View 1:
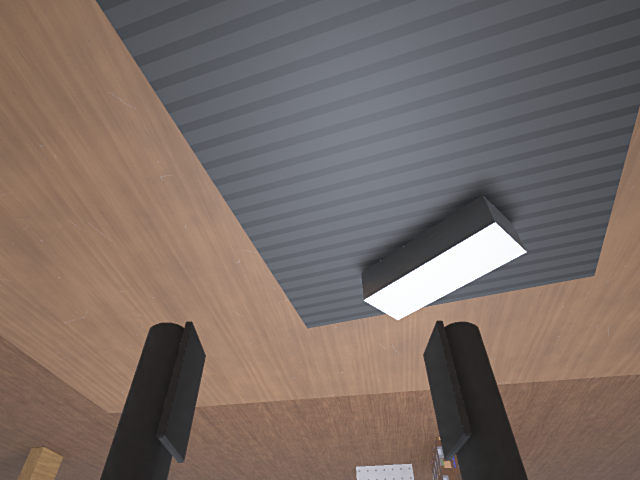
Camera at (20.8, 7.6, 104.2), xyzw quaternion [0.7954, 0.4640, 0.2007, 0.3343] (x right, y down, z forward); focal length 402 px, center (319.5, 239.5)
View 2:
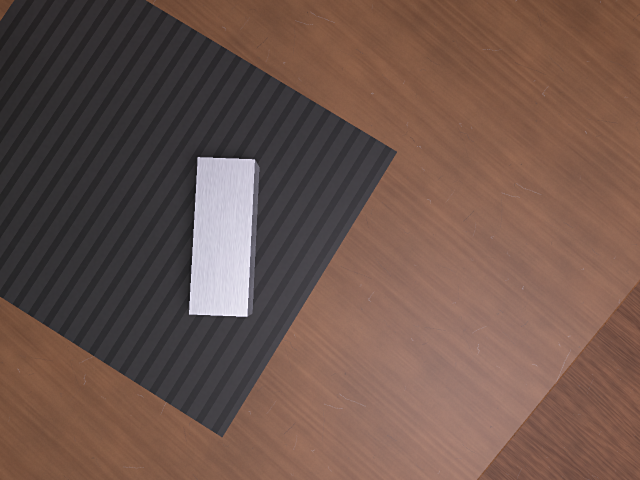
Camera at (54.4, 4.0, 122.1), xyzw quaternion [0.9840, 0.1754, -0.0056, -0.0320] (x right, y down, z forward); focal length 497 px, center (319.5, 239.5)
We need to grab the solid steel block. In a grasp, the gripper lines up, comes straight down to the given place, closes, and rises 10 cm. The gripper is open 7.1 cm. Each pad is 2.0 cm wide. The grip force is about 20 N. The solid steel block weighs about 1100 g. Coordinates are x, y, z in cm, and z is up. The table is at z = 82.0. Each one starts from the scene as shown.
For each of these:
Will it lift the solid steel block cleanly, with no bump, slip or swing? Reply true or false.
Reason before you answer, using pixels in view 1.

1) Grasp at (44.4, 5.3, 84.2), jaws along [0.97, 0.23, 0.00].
Open fingertips: (420, 223) and (469, 271)
Their height above the table: 2.2 cm
Way in: a finger hits the solid steel block at (461, 284).
Answer: false

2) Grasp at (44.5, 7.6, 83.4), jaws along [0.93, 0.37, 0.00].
Open fingertips: (444, 208) and (503, 251)
Their height above the table: 1.4 cm
Way in: clear.
The fingers overlap it by 1.5 cm from their tips.
Width at the pads: 4.3 cm
Once gripped, the pads press on it head-on.
Weight: about 1100 g
Center of mass: (436, 263), 4.1 cm horizontally from the middle of where it's gripped
That's more twist than the pads can resist.
Answer: false
